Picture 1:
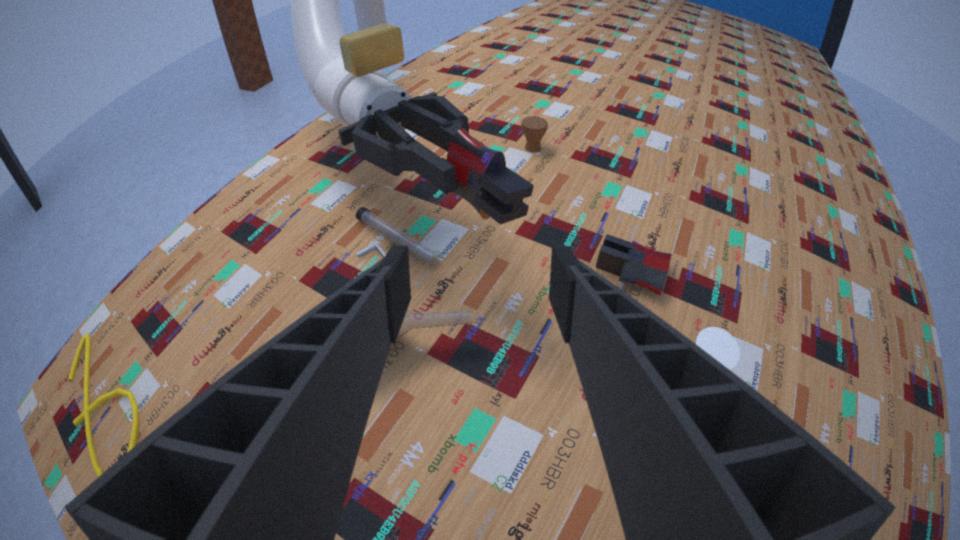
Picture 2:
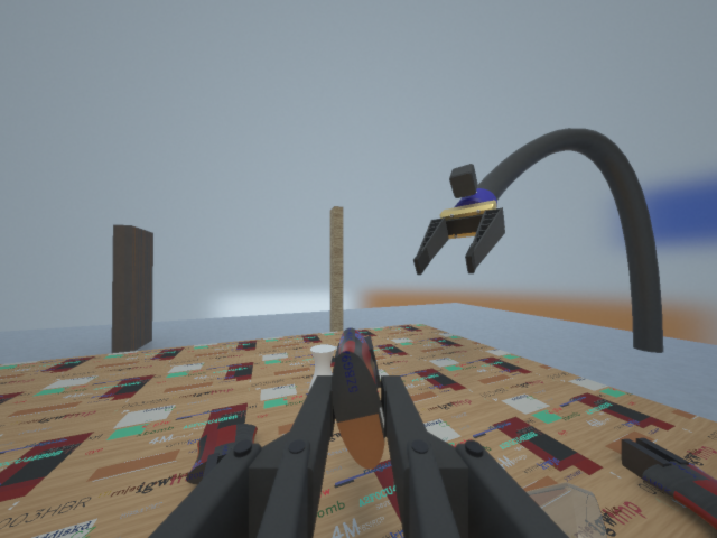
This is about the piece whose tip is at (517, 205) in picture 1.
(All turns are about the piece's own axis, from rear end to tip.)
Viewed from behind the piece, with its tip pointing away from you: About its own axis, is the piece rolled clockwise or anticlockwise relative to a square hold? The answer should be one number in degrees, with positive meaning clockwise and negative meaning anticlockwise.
-13
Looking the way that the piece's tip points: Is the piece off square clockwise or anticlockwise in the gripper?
Anticlockwise
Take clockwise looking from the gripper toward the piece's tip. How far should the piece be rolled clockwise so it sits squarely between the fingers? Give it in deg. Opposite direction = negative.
13
